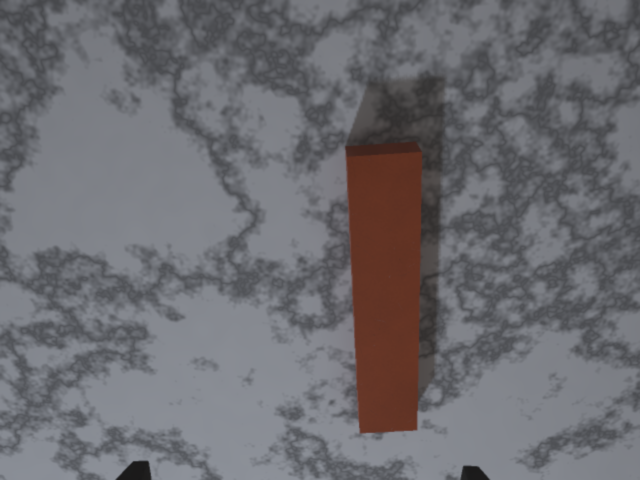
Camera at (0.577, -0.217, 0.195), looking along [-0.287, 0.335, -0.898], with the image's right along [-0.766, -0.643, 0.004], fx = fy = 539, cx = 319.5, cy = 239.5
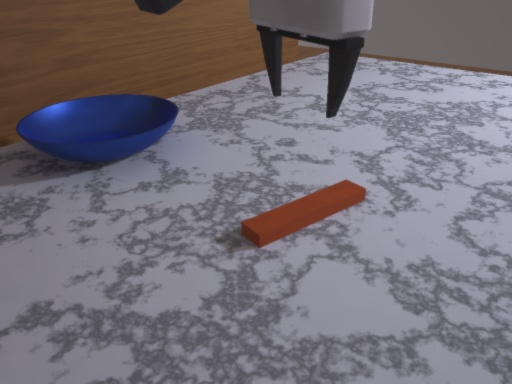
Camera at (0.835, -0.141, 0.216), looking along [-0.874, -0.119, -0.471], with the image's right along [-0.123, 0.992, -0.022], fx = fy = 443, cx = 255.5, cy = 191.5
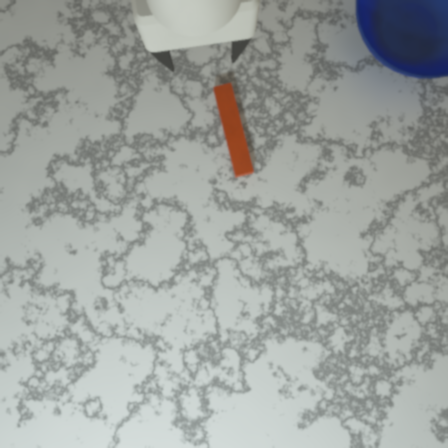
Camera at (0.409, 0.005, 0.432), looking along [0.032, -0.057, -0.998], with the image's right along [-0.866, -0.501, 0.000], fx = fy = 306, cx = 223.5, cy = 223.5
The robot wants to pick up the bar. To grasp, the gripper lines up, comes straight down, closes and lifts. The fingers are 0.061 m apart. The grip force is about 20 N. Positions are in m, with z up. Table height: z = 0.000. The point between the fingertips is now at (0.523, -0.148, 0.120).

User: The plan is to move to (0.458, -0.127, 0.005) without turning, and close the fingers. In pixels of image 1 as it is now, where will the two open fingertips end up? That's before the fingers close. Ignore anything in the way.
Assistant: (324, 346) and (464, 349)

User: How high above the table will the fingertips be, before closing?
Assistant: 0.005 m

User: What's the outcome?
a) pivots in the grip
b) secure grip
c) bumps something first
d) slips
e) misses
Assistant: b

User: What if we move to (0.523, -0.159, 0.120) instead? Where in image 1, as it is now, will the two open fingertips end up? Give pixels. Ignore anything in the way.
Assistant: (181, 438) and (503, 443)
